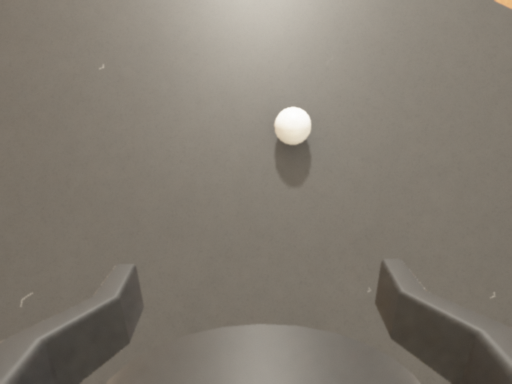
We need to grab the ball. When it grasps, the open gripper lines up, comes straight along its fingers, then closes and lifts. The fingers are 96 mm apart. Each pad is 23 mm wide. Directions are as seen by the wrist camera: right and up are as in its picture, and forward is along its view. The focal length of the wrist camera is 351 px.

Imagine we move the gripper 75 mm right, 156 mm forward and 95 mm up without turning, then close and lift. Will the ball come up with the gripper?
No
